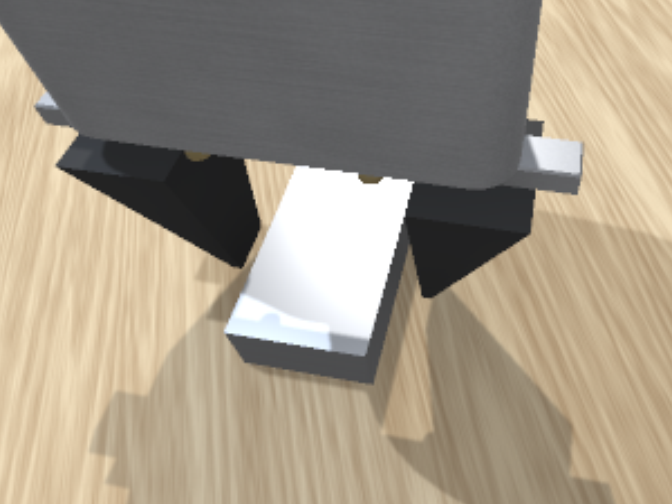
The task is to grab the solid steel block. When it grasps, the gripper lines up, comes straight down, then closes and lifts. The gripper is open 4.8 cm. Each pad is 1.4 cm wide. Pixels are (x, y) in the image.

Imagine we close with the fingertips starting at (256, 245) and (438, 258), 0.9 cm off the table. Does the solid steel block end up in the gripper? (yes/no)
yes
